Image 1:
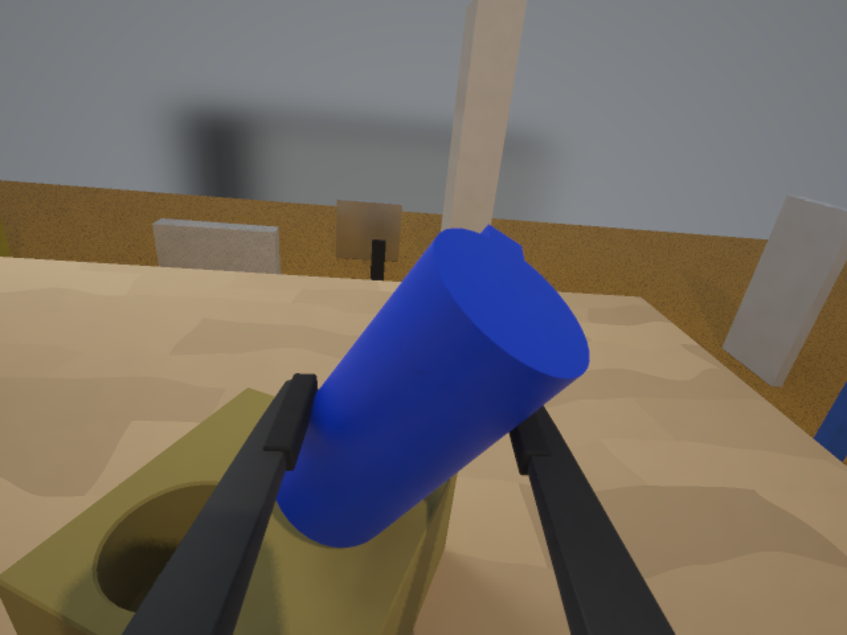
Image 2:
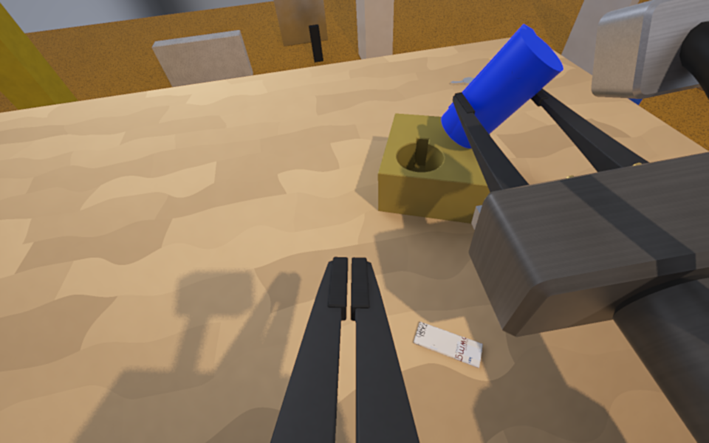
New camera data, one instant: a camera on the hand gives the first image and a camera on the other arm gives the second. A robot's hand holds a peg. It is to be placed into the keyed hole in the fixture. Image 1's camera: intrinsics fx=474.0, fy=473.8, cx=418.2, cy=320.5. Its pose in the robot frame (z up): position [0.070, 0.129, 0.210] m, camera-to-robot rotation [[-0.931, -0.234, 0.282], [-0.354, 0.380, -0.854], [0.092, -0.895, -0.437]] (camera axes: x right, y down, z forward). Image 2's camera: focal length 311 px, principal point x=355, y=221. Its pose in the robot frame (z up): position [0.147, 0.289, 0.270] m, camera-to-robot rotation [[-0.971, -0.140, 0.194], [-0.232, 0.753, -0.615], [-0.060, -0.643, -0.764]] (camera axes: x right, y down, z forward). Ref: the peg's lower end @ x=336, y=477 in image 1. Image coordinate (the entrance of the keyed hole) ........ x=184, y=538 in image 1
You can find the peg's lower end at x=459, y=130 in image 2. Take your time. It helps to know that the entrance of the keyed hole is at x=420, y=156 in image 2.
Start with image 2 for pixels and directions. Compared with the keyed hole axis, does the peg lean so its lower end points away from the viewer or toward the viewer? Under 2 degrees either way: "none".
none

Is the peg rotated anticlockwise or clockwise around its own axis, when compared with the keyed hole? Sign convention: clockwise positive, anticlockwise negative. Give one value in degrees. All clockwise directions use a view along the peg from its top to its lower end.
-21

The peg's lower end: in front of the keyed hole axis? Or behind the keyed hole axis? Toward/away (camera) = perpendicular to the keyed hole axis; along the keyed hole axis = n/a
Behind

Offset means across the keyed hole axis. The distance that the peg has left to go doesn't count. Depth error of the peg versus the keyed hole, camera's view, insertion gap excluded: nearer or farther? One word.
farther

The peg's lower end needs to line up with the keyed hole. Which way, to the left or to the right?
Left

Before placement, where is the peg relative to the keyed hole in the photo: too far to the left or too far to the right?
It's too far to the right.

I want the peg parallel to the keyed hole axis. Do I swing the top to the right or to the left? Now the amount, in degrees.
Left, 31 degrees

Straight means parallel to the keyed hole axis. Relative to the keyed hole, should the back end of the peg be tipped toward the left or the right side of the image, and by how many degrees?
Toward the left side, 31 degrees
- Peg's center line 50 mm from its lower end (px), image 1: x=428, y=384
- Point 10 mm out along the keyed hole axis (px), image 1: x=180, y=512
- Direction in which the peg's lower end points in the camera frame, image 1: [-0.54, 0.64, 0.55]
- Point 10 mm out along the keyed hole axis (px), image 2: x=421, y=147
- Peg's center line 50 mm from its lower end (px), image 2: x=504, y=86
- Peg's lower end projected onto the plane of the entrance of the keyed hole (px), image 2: x=457, y=140
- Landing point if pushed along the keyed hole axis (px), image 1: x=335, y=502

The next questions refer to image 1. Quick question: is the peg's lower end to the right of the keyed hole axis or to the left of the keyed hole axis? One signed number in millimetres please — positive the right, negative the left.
42.5

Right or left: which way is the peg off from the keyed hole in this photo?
It's off to the right.
